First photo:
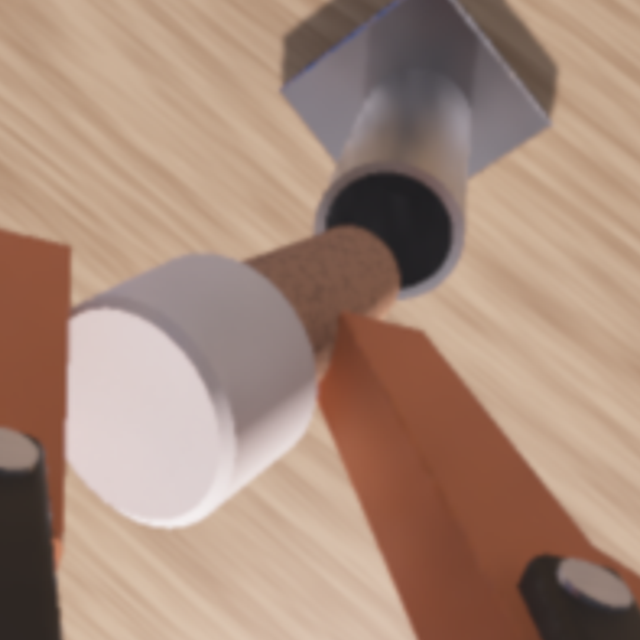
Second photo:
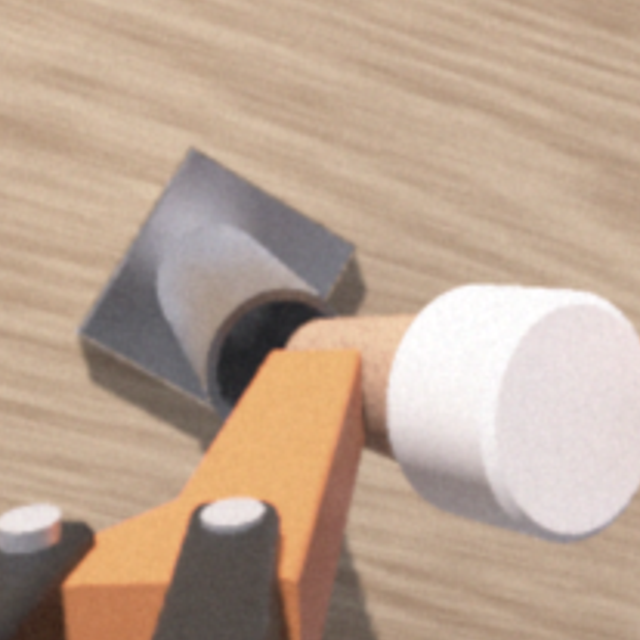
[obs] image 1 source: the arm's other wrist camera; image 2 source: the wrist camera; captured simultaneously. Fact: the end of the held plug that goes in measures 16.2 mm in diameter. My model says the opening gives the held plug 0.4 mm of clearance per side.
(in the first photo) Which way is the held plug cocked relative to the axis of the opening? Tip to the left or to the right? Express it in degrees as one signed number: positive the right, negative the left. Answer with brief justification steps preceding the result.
Tip at (352,274)
30 mm back along its center line: (222,356)
If it were straight, that would be at (320,380)
The difference has a component of 102.6 px to the left
At about 9.97 px/mm, that's 102.6 / 9.97 = 10.3 mm
Its tail end leans asin(10.3 / 30) = 20° that way, so its tip points to the right
=> +20
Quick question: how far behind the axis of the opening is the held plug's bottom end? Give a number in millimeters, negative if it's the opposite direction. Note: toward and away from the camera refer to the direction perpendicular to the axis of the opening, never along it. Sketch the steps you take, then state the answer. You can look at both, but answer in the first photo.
The first photo: tip at (352,274), opening at (387,231)
The second photo: tip at (323,372), opening at (281,365)
Let g be the gap along the axis, d the offset away from the first photo's camera, and s the offset to the right in the first photo
s ≈ -2.8 mm
In the first photo it looks 6.3 mm out along the axis: 0.33 g + 0.94 d + 0.03 s = 6.3
In the second photo it looks 4.0 mm out along the axis: 0.28 g - 0.82 d - 0.5 s = 4.0
Solving: g = 14.4 mm, d = 1.7 mm
=> +1.7
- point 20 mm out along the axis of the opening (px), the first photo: (374,285)
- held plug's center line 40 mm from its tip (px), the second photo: (535,408)
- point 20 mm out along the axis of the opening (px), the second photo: (311,403)
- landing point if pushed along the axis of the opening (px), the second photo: (301,348)
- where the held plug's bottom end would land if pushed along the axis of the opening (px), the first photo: (363,237)
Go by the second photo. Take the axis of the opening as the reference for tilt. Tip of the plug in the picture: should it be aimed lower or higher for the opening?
higher
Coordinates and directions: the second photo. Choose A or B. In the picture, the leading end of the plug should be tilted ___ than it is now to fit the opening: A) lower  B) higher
B
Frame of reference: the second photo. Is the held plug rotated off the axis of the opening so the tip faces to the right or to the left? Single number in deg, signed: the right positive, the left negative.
-19
